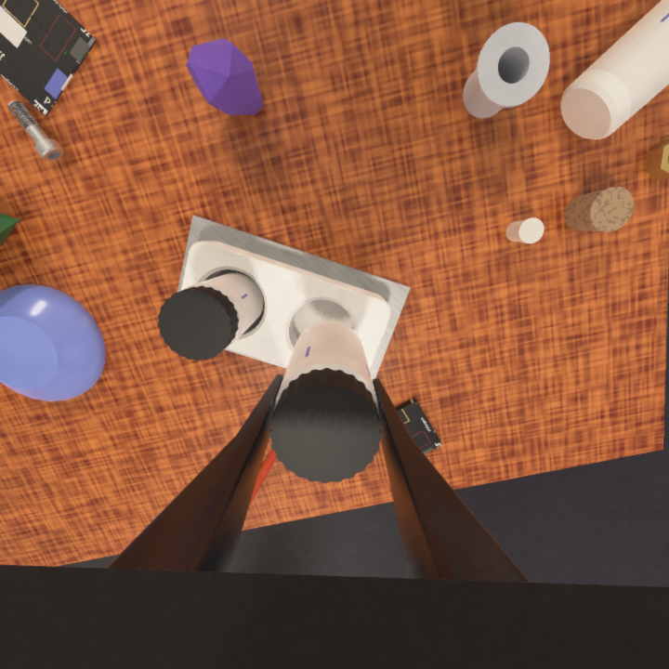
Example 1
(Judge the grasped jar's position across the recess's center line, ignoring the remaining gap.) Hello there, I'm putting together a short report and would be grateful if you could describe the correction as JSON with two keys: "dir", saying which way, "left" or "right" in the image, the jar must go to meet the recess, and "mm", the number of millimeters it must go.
{"dir": "left", "mm": 5.2}

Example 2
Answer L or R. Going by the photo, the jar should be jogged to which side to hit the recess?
L

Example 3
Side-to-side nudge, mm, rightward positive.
-5.2 mm
